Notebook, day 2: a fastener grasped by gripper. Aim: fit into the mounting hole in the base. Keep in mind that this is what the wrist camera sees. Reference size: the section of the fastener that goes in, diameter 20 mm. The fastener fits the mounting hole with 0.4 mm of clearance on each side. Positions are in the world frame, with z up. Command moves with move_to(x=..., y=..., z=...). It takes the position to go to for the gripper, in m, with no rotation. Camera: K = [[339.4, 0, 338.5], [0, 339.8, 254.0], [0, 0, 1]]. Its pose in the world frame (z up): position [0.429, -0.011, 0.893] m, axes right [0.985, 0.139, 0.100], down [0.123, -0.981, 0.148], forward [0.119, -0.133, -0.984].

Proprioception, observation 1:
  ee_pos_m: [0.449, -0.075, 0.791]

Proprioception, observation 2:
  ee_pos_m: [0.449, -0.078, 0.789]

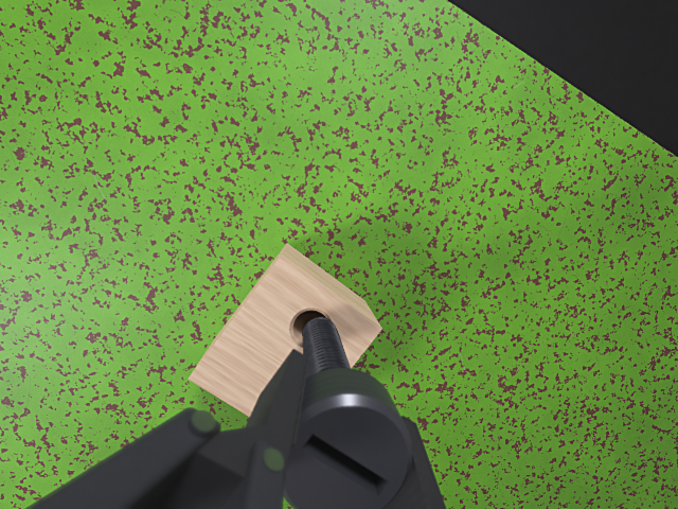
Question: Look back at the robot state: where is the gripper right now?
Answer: [0.449, -0.078, 0.789]
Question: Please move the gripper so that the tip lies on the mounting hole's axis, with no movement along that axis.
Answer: move_to(x=0.444, y=-0.078, z=0.789)
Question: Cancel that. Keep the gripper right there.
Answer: move_to(x=0.449, y=-0.078, z=0.789)
